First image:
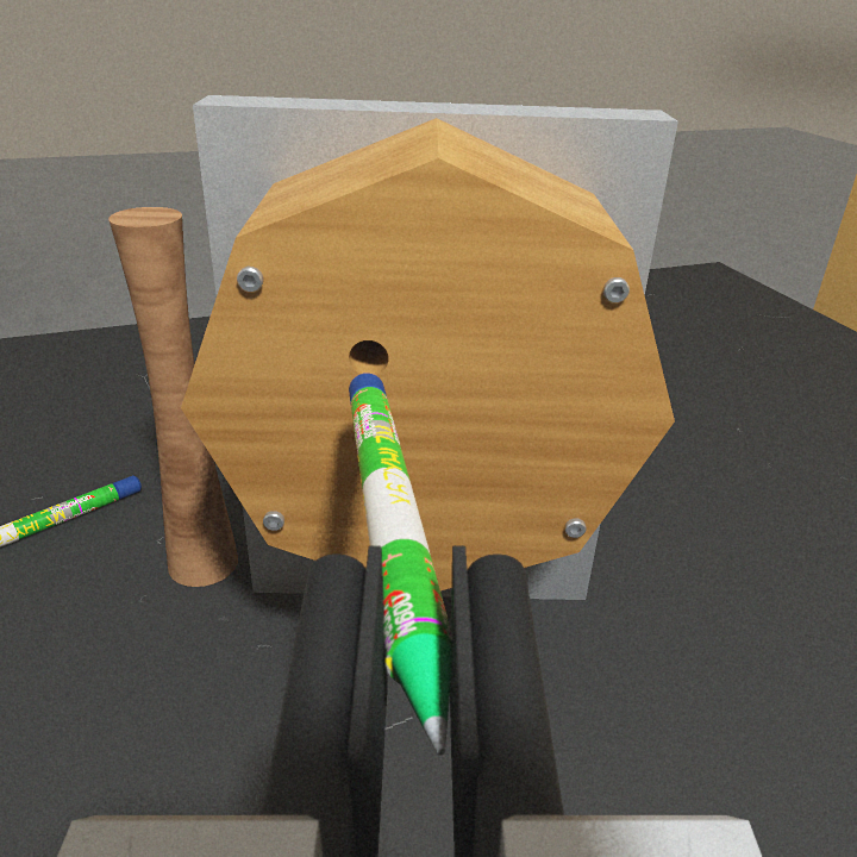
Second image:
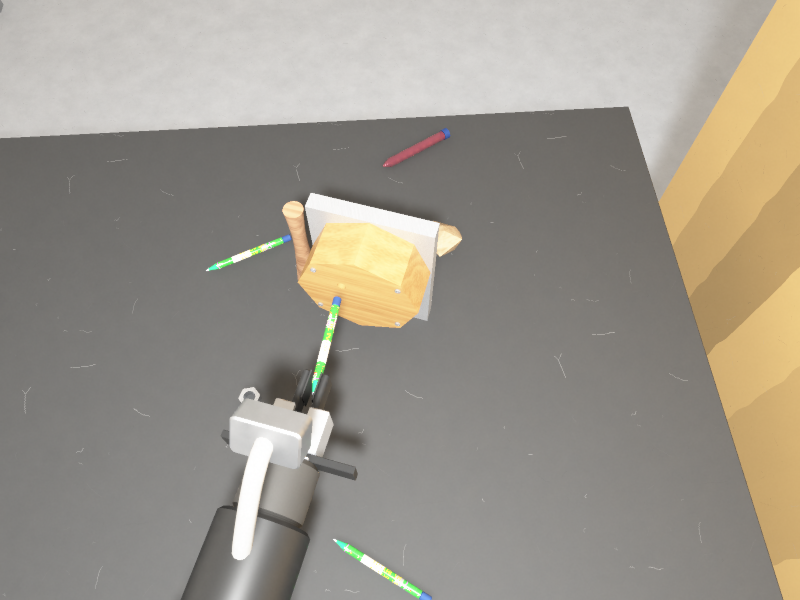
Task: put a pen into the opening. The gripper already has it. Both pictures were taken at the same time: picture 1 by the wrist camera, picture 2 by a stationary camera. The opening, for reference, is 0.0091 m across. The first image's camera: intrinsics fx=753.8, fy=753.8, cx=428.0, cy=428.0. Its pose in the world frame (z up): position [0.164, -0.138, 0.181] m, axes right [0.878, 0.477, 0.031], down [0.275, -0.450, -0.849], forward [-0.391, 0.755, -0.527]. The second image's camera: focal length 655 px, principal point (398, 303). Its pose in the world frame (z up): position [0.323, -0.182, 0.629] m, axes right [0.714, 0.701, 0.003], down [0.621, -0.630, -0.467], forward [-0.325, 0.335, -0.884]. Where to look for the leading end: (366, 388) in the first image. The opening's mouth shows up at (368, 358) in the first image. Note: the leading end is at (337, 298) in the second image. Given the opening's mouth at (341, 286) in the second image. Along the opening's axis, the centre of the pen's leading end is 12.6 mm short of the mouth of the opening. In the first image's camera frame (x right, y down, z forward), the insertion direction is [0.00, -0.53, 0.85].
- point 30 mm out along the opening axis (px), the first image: (358, 426)
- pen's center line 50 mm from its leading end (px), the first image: (387, 490)
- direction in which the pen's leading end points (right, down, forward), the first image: [-0.14, -0.37, 0.92]
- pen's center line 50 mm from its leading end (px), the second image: (326, 342)
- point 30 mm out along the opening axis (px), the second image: (331, 314)
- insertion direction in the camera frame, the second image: [0.28, -0.85, 0.45]
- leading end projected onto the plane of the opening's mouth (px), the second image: (341, 286)
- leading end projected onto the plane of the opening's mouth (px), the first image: (370, 362)
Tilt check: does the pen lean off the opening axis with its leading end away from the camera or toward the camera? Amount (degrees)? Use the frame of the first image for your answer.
away, 11°
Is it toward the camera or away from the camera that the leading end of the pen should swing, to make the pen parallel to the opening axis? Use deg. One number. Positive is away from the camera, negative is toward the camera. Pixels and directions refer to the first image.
-11
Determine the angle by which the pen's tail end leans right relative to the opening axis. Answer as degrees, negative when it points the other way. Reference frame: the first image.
6
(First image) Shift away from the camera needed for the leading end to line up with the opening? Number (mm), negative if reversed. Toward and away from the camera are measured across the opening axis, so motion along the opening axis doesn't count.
-0.9
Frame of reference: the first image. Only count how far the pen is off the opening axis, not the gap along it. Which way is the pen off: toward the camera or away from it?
Away from the camera, 0.9 mm.
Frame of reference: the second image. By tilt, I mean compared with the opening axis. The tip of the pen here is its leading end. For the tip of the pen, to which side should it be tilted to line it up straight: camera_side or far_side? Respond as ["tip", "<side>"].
["tip", "camera_side"]
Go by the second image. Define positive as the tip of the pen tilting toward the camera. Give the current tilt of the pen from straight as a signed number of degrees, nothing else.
-12
